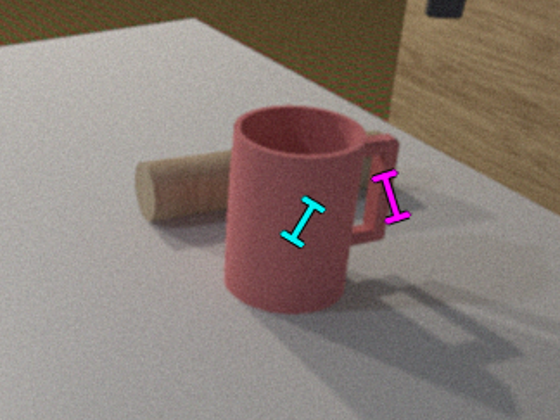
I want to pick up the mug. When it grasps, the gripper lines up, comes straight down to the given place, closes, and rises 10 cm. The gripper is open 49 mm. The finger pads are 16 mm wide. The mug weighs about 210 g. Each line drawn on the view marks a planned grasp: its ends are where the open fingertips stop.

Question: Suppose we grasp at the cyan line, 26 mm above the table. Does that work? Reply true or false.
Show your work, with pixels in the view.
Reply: Open fingertips: [292, 239] and [313, 204]
Way in: clear.
The fingers overlap it by 72 mm from their tips.
Width at the pads: 5 mm
Once gripped, the pads press on it head-on.
Weight: about 210 g
Center of mass: [300, 216], 30 mm horizontally from the middle of where it's gripped
The pads can hold that.
Answer: true
